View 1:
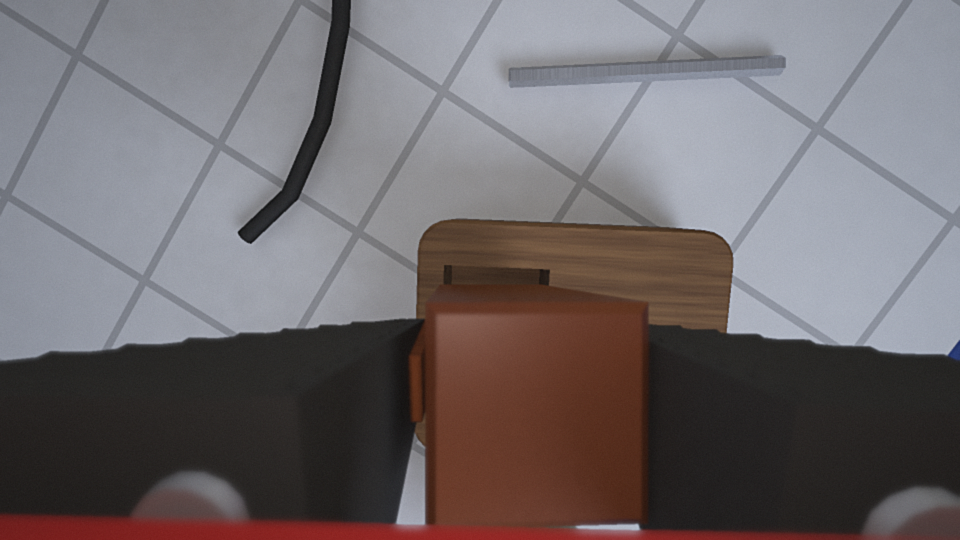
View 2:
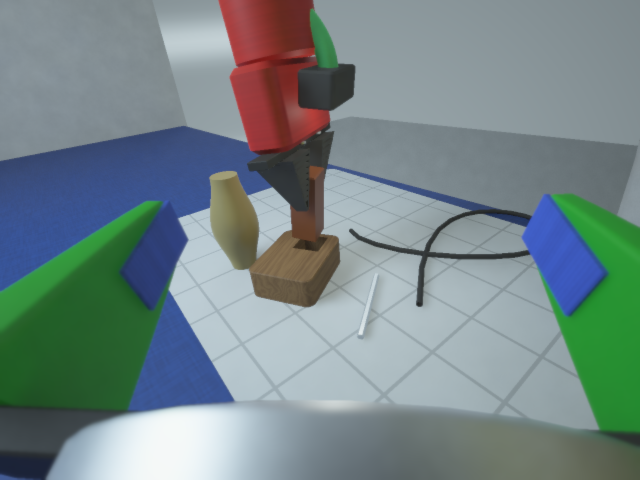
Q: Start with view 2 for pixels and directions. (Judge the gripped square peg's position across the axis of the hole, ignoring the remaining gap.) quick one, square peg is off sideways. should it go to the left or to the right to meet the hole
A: to the right
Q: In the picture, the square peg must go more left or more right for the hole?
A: More right
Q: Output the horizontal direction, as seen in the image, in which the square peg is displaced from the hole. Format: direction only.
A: left
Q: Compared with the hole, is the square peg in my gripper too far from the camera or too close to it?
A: It's too far from the camera.
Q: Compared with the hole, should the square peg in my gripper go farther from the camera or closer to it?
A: It should go closer to the camera.
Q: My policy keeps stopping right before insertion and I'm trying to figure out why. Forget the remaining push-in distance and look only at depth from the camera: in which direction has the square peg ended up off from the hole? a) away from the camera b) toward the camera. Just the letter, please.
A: a
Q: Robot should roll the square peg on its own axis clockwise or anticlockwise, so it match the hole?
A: clockwise
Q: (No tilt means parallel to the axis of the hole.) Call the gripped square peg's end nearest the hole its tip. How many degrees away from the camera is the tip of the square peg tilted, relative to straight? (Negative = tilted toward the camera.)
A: 7°
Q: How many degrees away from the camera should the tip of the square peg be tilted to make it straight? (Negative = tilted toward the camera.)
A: -7°
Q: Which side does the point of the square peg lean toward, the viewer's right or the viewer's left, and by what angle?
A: The viewer's left, 4°
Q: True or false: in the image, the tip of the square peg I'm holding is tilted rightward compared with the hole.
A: False
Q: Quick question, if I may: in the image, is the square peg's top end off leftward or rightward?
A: It is off 4° rightward.
